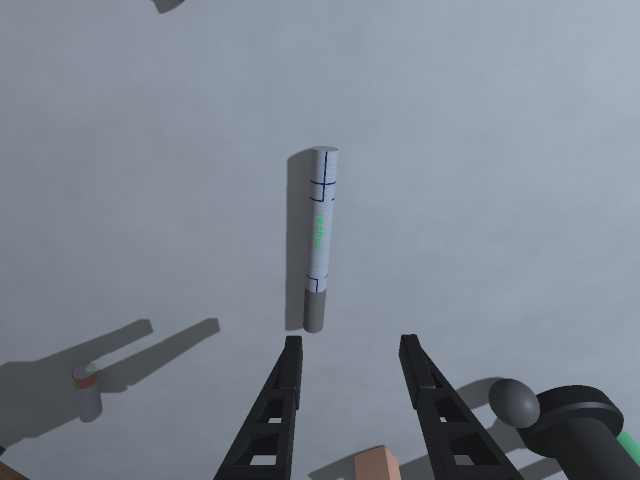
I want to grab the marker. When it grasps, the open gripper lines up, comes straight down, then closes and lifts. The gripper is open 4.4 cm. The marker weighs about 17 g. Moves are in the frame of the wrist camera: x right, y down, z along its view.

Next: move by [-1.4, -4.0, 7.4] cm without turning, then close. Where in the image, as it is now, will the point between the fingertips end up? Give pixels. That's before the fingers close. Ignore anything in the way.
[319, 251]

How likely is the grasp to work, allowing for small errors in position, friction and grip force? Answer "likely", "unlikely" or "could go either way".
could go either way

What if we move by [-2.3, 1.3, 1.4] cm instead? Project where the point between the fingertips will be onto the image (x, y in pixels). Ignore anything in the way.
[301, 361]

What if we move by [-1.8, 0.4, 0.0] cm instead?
[310, 354]

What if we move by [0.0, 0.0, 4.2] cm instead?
[343, 320]

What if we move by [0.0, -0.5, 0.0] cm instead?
[350, 333]

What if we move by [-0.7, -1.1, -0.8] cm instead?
[336, 325]

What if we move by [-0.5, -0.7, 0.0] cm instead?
[340, 328]

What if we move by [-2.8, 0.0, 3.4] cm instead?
[295, 324]

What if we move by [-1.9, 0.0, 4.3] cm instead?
[311, 319]
